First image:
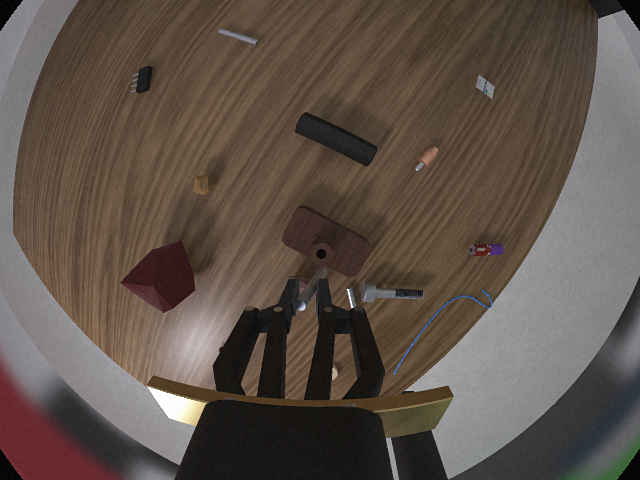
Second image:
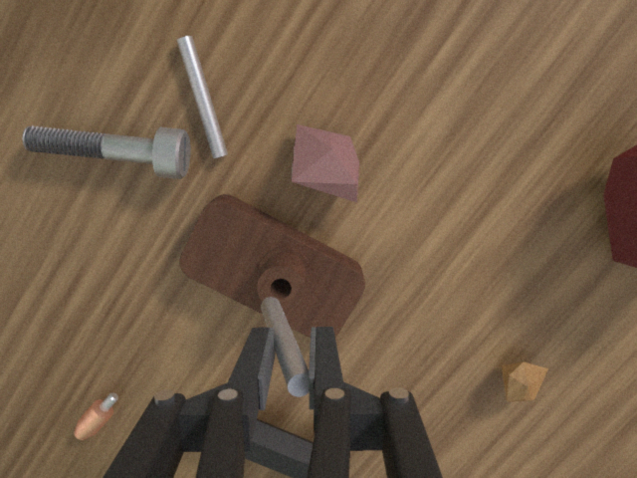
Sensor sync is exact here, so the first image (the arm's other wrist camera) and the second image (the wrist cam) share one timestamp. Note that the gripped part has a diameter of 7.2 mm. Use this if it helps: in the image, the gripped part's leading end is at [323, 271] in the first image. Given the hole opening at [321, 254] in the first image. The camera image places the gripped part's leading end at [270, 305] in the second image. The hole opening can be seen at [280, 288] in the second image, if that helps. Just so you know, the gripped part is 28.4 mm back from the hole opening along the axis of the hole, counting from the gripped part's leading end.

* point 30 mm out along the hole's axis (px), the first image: [321, 267]
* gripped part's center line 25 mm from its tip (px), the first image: [313, 284]
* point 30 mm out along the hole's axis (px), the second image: [274, 317]
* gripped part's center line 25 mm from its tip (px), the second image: [282, 336]
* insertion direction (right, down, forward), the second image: [0.01, -0.28, 0.96]
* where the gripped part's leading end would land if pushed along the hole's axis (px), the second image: [277, 279]
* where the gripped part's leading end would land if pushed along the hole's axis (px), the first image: [323, 258]
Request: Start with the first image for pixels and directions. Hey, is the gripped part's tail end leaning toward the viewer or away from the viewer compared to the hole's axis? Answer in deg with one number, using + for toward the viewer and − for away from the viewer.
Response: 1
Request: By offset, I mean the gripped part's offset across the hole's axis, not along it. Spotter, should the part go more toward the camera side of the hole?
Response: Yes
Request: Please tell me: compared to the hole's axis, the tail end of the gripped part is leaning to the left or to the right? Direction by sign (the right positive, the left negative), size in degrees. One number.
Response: -15
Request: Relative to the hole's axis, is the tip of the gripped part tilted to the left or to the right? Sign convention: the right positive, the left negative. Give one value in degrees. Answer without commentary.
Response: 15
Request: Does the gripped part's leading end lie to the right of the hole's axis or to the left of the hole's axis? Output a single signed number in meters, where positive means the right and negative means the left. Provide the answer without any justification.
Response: 0.0016
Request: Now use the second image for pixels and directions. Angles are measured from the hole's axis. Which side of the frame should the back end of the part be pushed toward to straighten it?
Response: Left
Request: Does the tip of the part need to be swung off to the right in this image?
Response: Yes.
